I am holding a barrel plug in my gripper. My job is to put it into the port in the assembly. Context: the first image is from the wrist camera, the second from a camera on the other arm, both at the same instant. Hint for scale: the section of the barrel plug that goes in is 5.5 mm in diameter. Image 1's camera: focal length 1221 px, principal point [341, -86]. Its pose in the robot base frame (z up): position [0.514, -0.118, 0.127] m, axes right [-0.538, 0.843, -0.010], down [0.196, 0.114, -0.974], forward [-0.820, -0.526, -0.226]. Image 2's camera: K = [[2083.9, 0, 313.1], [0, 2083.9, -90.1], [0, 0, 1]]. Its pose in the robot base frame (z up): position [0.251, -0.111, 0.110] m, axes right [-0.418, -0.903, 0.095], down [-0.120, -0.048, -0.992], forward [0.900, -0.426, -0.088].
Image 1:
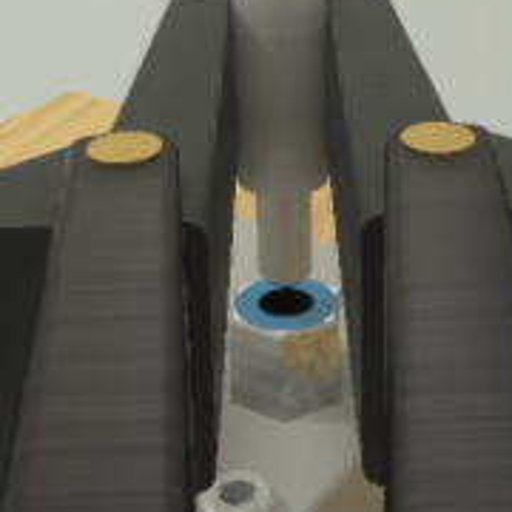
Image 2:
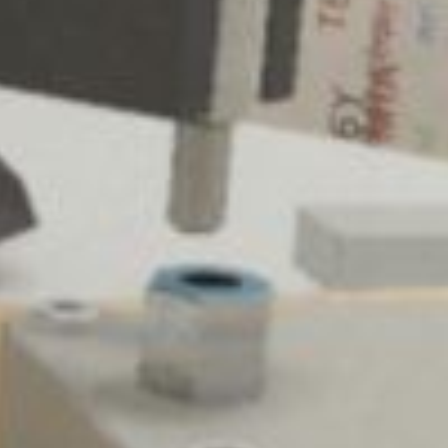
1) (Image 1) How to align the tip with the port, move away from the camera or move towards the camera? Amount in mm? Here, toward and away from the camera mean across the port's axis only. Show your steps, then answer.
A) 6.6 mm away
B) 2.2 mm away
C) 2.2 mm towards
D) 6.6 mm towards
Image 1: tip at [285, 277], port at [285, 302]
Image 2: tip at [194, 230], port at [211, 281]
Let g be the gap along the axis, d the offset away from image 1's camera, and s the offset to the right in image 1
s ≈ 0.0 mm
In image 1 it looks 2.5 mm out along the axis: 0.86 g + 0.51 d = 2.5
In image 2 it looks -1.9 mm across the axis (right is positive): 0.86 d - 0.51 s = -1.9
Solving: g = 4.2 mm, d = -2.2 mm
Answer: B
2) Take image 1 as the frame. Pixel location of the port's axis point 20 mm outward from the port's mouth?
[281, 123]
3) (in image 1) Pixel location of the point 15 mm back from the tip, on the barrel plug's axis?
[282, 139]
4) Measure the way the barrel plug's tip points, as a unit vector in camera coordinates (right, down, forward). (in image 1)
[0.01, 0.97, 0.23]
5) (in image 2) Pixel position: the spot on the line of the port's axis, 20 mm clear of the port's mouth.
[231, 63]
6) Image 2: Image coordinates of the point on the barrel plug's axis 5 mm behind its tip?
[199, 176]
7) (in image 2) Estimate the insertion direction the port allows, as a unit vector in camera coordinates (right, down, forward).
[-0.09, 0.99, 0.09]
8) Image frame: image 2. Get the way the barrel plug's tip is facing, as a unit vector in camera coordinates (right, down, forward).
[-0.09, 0.99, 0.09]
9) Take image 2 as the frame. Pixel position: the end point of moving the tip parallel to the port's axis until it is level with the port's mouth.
[190, 276]
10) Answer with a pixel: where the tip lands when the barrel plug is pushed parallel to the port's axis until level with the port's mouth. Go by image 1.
[286, 314]
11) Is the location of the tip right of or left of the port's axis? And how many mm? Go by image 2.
1.9 mm left
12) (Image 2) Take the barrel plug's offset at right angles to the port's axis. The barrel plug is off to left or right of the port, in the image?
Left
